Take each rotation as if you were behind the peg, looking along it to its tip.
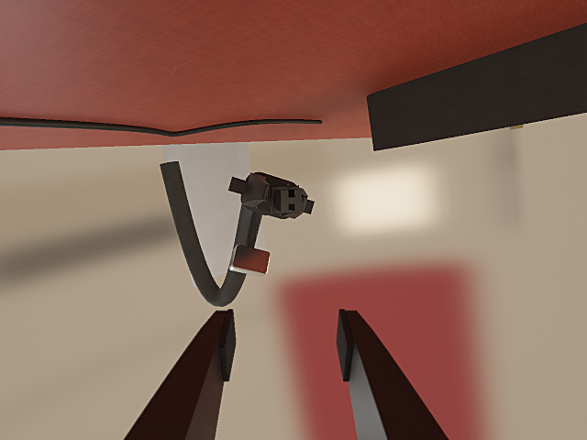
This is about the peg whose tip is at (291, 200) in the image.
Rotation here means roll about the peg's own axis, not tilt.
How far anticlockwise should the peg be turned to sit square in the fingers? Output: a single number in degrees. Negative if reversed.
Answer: 18
